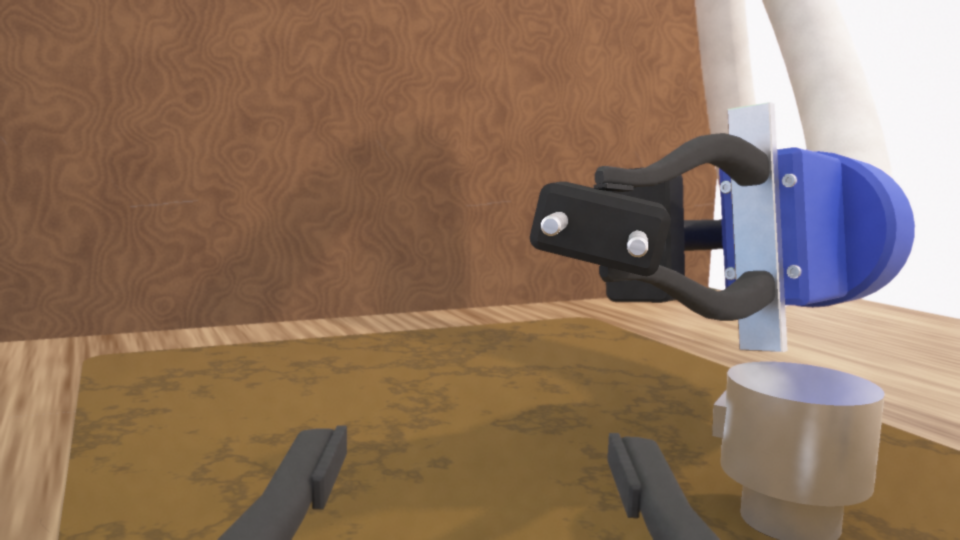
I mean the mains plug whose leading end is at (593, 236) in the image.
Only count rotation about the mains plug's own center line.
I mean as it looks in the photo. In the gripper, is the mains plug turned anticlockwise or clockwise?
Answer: Clockwise
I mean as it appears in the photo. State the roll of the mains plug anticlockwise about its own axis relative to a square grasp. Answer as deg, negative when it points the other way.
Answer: -17
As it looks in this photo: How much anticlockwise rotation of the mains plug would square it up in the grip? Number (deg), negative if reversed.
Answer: 17
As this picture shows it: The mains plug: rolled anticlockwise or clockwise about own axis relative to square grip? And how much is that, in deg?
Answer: Clockwise, 17°
